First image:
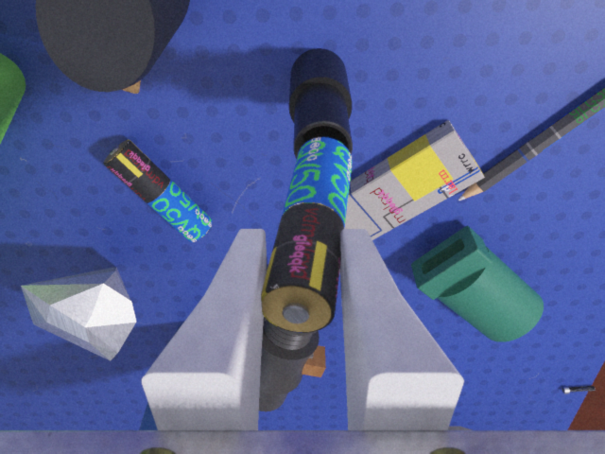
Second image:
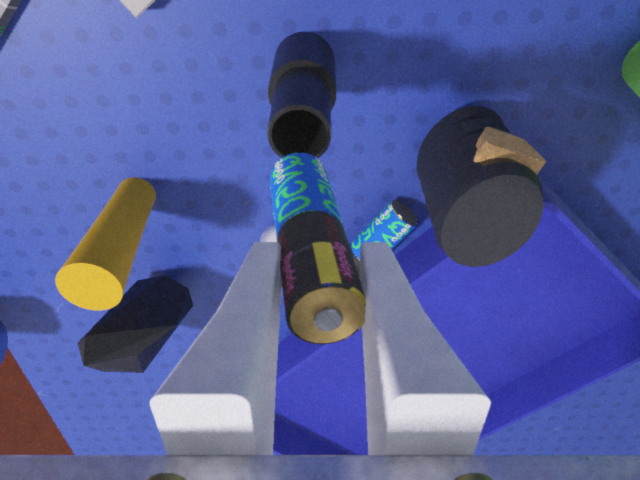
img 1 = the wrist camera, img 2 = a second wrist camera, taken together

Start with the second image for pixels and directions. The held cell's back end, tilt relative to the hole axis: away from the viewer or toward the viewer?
Toward
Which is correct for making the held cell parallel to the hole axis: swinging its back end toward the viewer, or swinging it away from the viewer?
Away
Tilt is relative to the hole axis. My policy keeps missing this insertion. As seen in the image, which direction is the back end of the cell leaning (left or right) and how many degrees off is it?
Right, 8 degrees
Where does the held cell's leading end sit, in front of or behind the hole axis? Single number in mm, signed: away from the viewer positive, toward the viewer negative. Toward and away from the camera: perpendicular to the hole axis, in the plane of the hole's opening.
4.5
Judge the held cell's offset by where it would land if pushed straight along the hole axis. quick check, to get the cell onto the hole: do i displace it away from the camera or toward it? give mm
toward the camera, 4.5 mm
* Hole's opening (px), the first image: (323, 149)
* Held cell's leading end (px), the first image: (324, 160)
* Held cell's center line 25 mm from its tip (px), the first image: (312, 222)
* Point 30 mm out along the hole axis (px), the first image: (326, 210)
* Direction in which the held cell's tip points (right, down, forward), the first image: [0.14, -0.65, 0.75]
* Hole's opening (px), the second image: (299, 135)
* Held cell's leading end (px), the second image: (298, 178)
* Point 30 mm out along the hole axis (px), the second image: (294, 198)
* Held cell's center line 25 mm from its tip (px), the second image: (310, 234)
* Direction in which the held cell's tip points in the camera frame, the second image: [-0.14, -0.56, 0.81]
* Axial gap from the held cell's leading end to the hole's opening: 14.1 mm
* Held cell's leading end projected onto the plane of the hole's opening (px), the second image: (300, 150)
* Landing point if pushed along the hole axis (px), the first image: (322, 134)
